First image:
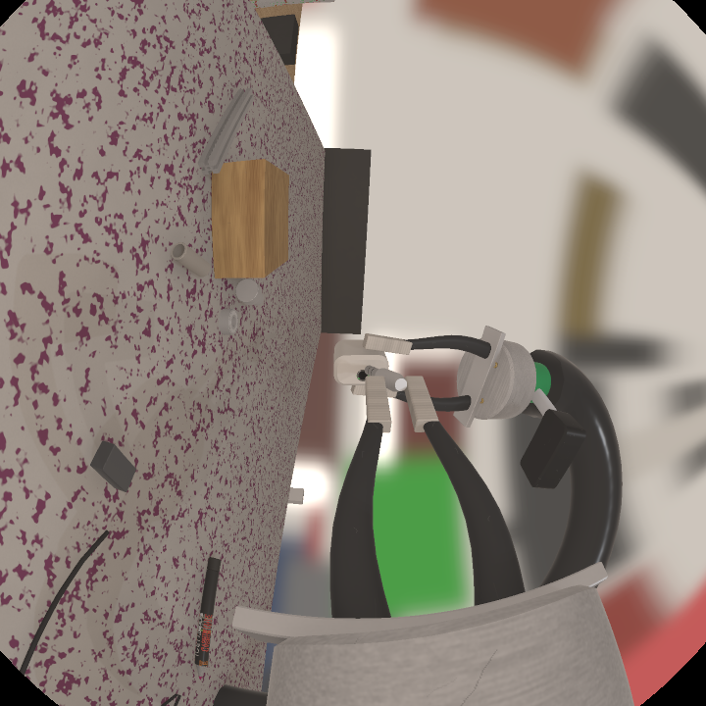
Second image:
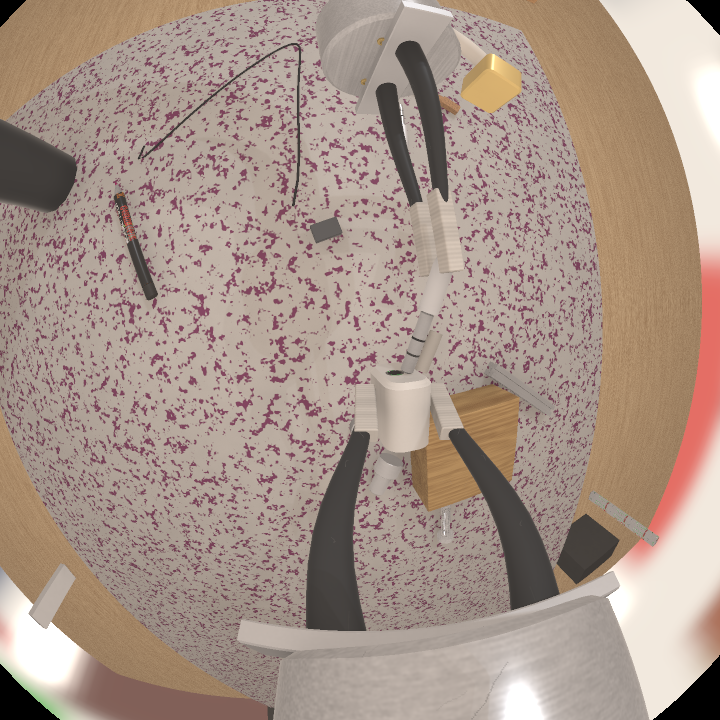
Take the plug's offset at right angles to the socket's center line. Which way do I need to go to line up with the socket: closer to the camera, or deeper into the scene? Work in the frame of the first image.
Deeper into the scene.
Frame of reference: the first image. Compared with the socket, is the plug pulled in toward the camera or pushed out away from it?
Pulled in
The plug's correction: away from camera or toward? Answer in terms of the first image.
Away from the camera.
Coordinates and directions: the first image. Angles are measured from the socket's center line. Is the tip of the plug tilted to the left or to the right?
The tip is tilted to the left.
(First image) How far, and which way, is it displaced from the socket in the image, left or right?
4.4 mm right
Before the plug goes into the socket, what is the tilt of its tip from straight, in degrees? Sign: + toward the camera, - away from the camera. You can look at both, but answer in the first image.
-15°
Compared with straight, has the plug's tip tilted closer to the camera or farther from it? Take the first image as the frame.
Farther from the camera.
